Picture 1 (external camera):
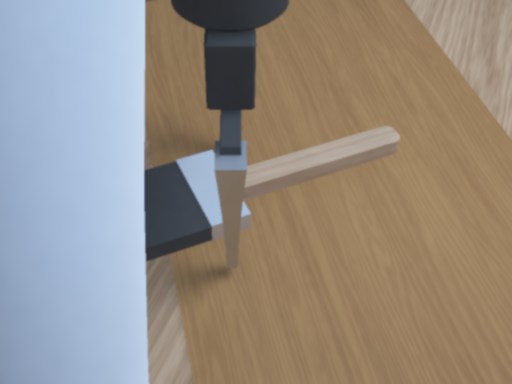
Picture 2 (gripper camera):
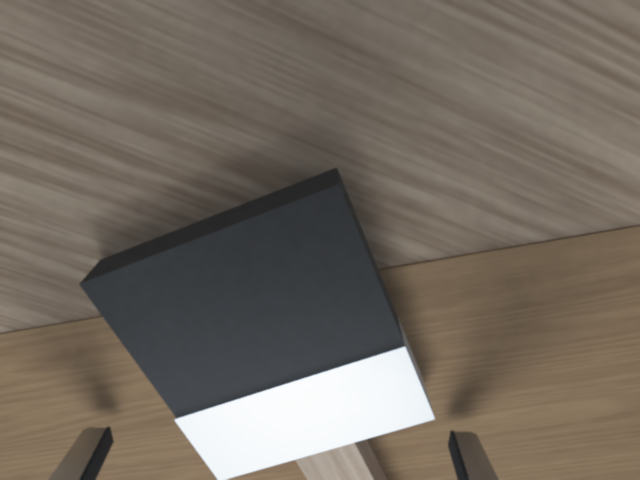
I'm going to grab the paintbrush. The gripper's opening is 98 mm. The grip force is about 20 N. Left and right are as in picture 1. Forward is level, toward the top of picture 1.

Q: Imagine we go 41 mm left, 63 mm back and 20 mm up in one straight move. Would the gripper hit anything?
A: Yes
